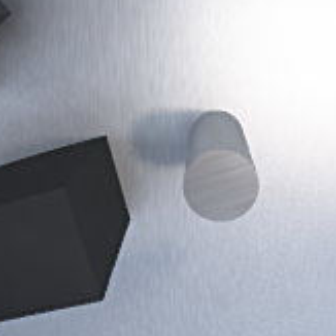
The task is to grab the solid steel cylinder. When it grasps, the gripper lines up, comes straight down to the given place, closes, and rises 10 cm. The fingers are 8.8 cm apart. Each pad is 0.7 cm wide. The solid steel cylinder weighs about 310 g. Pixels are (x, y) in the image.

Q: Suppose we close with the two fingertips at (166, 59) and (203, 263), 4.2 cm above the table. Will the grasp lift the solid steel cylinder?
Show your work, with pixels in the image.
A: Way in: clear.
The fingers overlap it by 3.6 cm from their tips.
They meet a corner or a slope.
That's too steep for friction to hold.
Answer: No.
